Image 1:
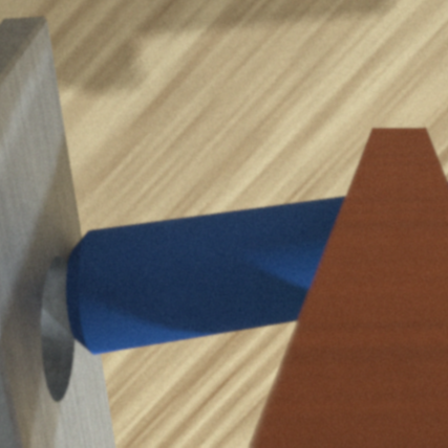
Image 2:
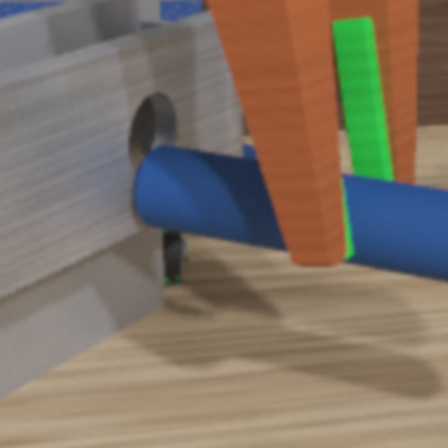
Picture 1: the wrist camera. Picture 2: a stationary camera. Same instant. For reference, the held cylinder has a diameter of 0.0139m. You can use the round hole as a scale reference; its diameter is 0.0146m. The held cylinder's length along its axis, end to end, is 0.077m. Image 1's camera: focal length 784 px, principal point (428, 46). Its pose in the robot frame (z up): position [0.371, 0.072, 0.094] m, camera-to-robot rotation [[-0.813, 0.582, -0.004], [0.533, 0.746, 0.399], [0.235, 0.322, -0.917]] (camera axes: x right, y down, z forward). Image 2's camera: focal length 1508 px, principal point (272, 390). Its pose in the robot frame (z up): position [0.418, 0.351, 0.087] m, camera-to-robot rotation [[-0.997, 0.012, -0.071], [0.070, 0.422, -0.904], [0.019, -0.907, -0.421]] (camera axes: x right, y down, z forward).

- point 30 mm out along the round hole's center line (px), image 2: (312, 165)
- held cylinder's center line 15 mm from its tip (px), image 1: (212, 273)
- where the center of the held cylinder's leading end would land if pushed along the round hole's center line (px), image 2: (148, 184)
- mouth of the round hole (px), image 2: (153, 136)
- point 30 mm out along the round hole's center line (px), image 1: (344, 286)
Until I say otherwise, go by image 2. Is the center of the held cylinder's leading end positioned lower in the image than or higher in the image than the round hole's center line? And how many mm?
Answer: 7.9 mm lower
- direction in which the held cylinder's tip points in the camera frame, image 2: [-0.88, -0.20, 0.42]
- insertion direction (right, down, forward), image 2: [-0.87, -0.22, 0.44]
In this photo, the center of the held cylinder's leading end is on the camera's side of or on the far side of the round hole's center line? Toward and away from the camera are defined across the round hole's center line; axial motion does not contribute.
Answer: far side
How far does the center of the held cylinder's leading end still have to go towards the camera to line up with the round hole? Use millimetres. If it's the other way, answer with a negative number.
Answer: 1.1
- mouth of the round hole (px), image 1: (59, 326)
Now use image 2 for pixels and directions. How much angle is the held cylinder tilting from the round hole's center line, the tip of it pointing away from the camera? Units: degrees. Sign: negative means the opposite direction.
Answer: -1
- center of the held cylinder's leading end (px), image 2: (150, 184)
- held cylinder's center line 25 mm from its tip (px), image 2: (282, 207)
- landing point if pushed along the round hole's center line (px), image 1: (74, 293)
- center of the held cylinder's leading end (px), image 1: (77, 293)
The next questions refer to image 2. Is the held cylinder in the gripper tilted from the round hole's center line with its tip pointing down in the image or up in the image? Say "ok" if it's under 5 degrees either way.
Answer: ok
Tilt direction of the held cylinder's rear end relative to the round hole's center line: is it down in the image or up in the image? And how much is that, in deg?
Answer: 1 degree up
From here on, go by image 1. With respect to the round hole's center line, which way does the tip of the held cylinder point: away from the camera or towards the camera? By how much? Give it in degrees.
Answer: 1 degree away
